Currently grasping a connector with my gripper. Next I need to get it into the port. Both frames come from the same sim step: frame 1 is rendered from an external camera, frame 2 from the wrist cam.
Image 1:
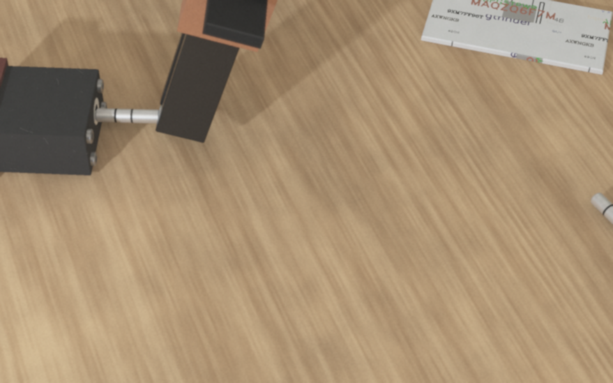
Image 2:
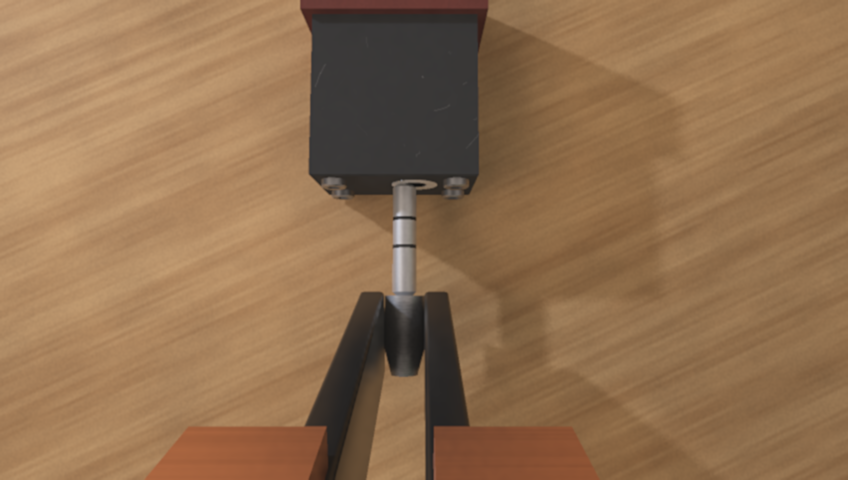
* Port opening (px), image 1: (96, 111)
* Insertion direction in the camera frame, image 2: [0.00, -1.00, 0.10]
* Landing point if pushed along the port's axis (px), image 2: (404, 184)
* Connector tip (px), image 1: (95, 114)

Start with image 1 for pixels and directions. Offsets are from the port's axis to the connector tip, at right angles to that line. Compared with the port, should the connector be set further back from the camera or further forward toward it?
Further back
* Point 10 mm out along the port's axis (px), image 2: (414, 220)
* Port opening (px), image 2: (414, 184)
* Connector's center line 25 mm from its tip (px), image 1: (149, 116)
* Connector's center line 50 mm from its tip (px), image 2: (404, 372)
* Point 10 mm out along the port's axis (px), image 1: (117, 112)
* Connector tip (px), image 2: (404, 185)

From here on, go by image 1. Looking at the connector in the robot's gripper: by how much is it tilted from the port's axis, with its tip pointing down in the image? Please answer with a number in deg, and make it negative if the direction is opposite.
1
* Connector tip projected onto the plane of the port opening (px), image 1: (95, 114)
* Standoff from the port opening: 0.2 mm

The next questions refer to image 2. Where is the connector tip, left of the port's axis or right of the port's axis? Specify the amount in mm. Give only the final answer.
Left, 2.7 mm
